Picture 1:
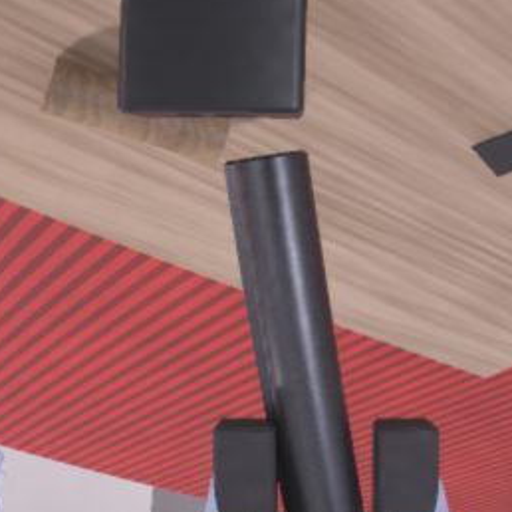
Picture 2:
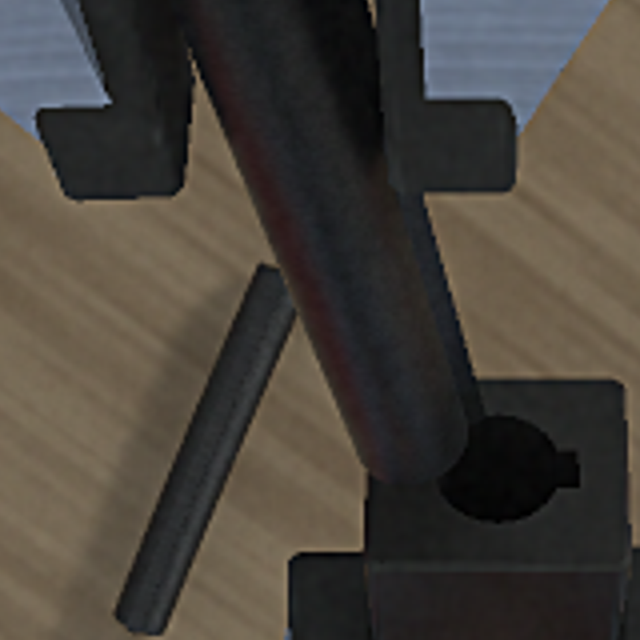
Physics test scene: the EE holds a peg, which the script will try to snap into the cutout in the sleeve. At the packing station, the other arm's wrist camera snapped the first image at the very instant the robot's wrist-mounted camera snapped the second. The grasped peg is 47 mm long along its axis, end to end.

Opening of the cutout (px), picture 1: (216, 115)
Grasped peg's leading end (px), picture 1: (270, 154)
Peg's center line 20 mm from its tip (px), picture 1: (302, 358)
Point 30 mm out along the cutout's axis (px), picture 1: (217, 421)
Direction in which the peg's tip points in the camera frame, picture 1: [-0.14, -0.98, -0.13]
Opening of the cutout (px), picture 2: (497, 467)
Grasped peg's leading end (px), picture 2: (412, 439)
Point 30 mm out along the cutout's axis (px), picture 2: (507, 157)
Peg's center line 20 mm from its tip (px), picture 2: (341, 242)
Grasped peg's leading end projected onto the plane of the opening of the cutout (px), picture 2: (414, 469)
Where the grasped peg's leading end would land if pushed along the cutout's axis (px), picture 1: (271, 115)

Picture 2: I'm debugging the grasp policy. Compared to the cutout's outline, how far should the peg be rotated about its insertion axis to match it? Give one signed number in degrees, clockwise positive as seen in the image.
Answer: 22°

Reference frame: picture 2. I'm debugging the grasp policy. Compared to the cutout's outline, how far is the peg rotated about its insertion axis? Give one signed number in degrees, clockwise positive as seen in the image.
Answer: -22°

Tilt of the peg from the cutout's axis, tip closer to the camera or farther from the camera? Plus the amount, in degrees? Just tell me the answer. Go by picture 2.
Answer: 0°
